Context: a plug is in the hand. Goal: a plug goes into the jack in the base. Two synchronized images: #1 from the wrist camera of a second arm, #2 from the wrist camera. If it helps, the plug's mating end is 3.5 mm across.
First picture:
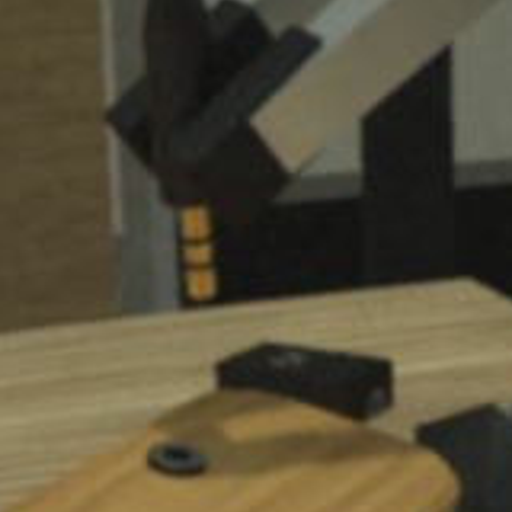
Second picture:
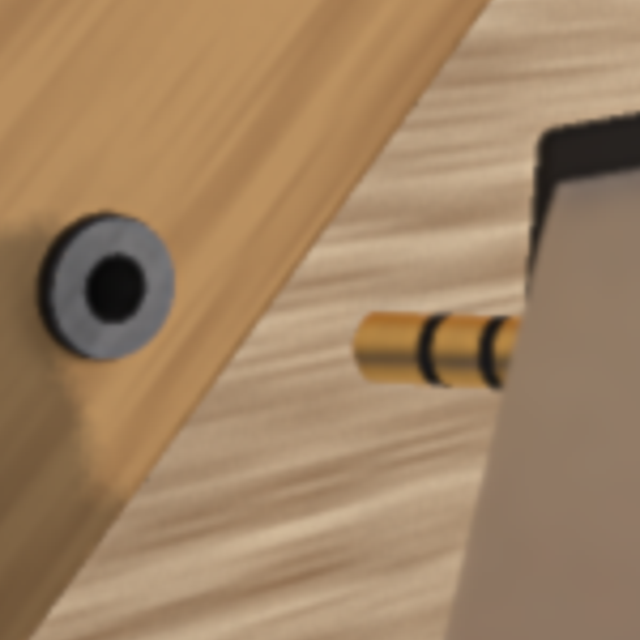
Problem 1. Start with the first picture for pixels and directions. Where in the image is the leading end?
x=203, y=294
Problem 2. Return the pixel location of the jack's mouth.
x=177, y=454
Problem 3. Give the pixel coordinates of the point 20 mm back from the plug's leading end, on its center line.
x=188, y=150
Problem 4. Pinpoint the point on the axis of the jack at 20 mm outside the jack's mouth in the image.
x=200, y=313
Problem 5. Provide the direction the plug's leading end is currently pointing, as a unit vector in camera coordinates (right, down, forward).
[0.02, 0.81, 0.59]
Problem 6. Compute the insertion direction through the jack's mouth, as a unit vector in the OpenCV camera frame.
[-0.21, 0.88, 0.43]
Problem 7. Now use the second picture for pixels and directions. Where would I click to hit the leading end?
x=367, y=346
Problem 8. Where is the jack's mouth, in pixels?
x=115, y=288
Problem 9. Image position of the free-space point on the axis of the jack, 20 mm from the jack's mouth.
x=333, y=340
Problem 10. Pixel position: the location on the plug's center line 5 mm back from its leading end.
x=451, y=350
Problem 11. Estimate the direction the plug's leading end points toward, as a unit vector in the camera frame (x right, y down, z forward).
[-0.84, -0.01, 0.54]
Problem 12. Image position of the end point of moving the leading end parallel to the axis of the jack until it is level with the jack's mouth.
x=115, y=287
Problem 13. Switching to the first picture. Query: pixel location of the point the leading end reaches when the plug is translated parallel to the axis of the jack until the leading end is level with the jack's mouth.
x=177, y=454
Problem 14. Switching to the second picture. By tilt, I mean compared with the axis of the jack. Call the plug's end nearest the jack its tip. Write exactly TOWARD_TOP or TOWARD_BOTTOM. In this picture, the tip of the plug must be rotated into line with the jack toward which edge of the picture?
TOWARD_TOP
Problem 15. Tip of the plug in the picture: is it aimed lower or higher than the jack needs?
lower
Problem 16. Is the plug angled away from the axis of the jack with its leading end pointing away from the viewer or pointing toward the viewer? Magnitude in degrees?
14° toward
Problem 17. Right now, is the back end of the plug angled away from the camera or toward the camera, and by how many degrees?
Away from the camera, 14 degrees
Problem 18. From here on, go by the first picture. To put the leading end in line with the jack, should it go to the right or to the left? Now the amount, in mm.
0 mm
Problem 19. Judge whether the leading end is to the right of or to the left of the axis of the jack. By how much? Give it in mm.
0 mm
